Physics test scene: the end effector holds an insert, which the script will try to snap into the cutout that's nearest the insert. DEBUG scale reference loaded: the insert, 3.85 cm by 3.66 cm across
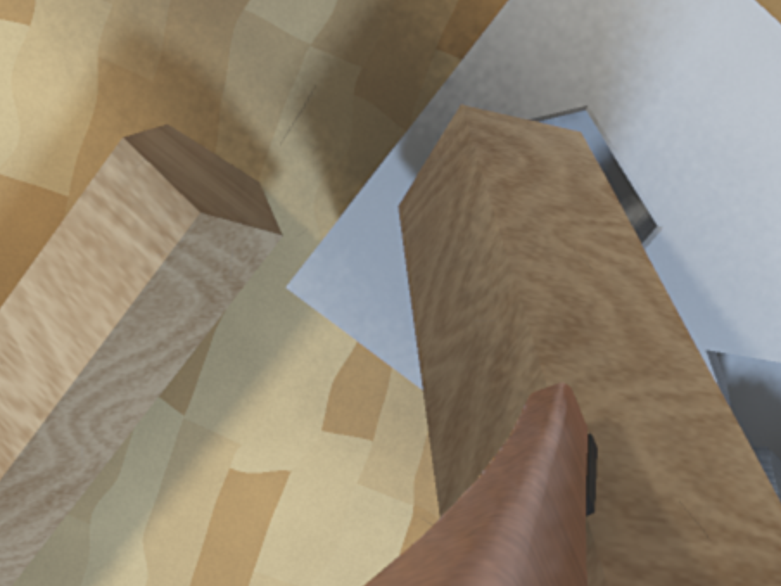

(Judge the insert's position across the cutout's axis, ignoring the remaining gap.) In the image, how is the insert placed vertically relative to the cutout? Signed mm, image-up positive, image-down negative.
+5.7 mm
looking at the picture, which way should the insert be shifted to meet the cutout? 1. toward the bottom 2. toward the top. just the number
1
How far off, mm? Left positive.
7.5 mm
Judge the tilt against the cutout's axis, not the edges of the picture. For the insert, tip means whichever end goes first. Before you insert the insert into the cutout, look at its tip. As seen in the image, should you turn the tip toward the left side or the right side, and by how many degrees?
The right side, 14 degrees
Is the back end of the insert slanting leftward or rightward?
It slants rightward.
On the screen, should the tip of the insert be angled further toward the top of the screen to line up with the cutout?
No
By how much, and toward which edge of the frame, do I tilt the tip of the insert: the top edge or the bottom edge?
13° toward the bottom edge
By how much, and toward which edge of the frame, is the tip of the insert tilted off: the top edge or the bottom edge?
13° toward the top edge
